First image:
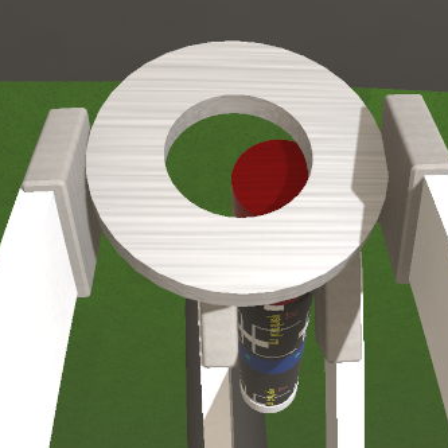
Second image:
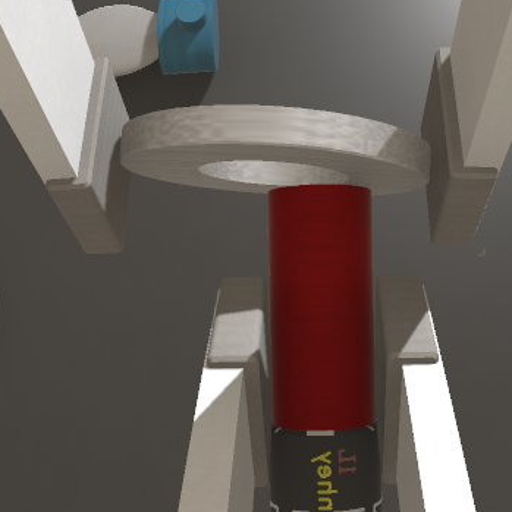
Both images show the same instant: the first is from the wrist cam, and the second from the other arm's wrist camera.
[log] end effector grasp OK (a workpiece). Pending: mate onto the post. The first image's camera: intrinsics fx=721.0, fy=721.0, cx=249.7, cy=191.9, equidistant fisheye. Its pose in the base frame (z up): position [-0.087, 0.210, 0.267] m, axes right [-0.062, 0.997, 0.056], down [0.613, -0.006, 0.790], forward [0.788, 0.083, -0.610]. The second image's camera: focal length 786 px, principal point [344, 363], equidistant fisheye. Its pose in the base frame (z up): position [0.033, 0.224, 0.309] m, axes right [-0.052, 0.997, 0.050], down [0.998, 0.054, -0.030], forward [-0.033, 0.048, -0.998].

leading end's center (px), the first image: [236, 170]
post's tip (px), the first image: [279, 178]
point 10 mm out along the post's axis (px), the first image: [281, 143]
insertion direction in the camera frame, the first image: [0.01, 0.52, 0.85]
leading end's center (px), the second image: [273, 174]
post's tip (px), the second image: [319, 191]
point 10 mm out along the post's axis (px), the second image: [318, 127]
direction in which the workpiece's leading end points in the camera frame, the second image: [-0.07, 0.99, 0.08]
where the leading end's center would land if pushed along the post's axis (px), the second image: [274, 192]
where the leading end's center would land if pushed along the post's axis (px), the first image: [237, 179]
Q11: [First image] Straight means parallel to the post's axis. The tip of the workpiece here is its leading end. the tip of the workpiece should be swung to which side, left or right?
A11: right
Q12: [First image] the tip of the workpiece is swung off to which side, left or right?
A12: left
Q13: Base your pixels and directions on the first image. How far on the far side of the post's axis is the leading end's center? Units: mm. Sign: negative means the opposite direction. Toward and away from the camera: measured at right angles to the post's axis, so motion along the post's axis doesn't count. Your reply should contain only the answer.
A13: -0.2
